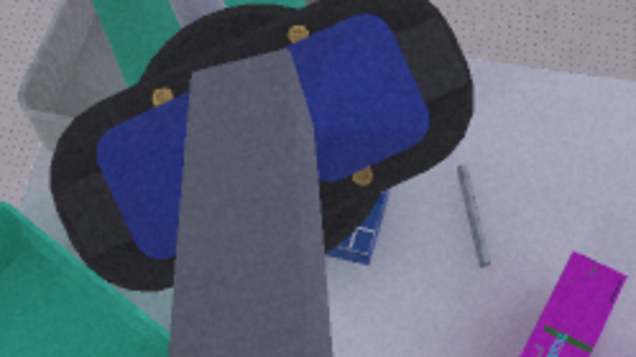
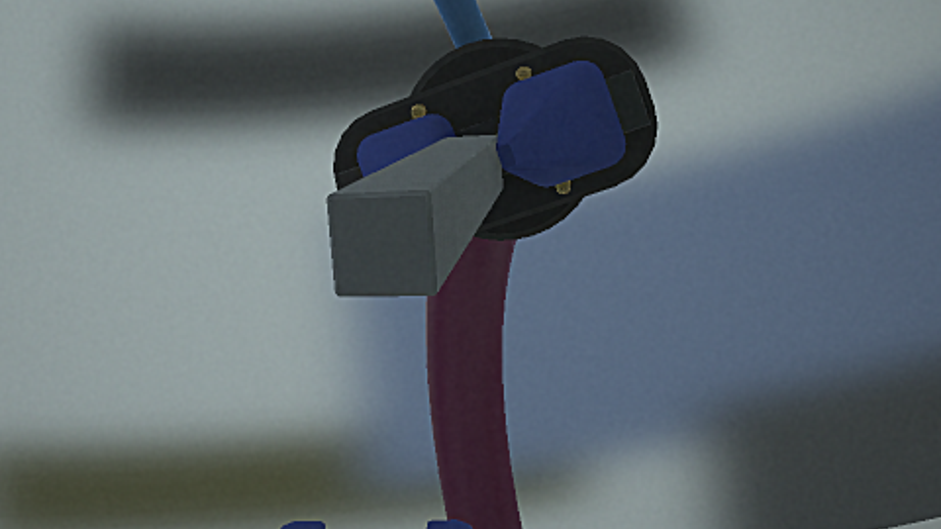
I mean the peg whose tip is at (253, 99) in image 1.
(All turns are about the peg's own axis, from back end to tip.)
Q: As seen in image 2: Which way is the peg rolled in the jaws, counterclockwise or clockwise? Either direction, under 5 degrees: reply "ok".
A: clockwise
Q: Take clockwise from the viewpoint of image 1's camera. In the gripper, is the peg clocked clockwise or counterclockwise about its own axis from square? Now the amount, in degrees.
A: counterclockwise, 15.9 degrees
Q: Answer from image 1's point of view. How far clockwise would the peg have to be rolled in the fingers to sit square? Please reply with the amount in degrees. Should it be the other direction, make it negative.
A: 15.9
